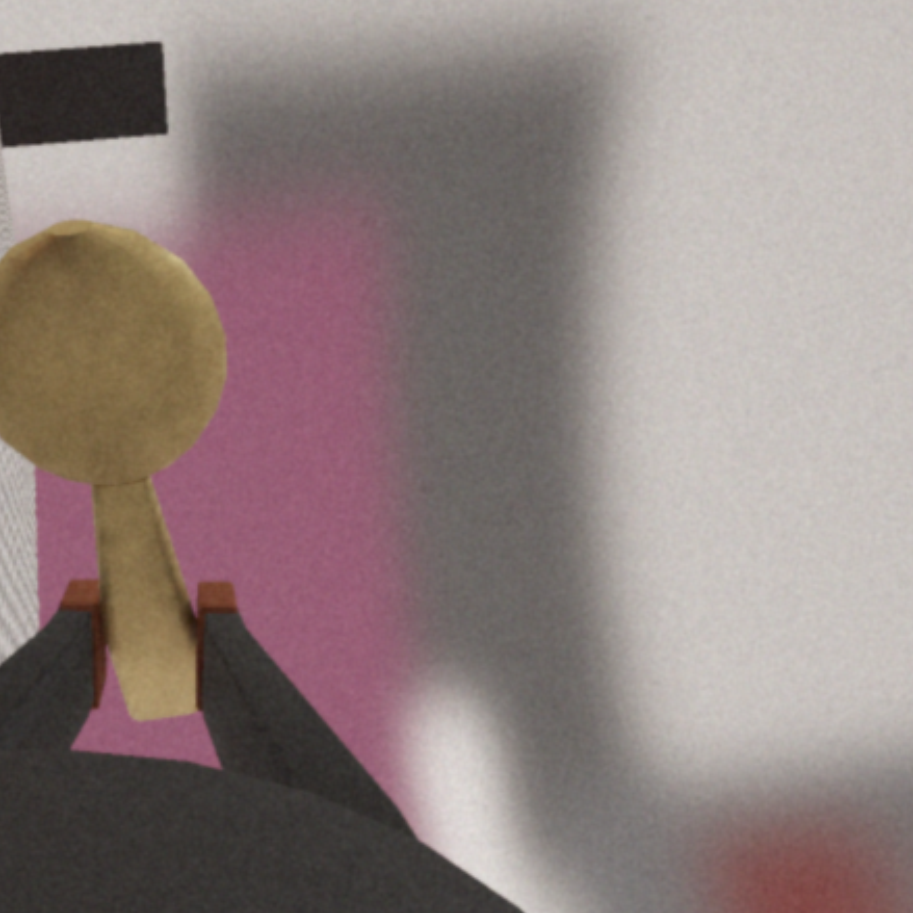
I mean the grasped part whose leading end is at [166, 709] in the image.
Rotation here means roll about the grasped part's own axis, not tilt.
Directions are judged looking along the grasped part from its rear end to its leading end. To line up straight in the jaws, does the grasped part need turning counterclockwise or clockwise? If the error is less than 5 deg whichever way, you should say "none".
Clockwise
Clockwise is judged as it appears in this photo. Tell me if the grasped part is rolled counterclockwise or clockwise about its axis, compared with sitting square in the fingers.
Counterclockwise
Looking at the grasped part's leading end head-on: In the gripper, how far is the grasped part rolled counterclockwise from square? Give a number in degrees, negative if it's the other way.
-9
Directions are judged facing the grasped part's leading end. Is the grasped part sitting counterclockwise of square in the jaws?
No
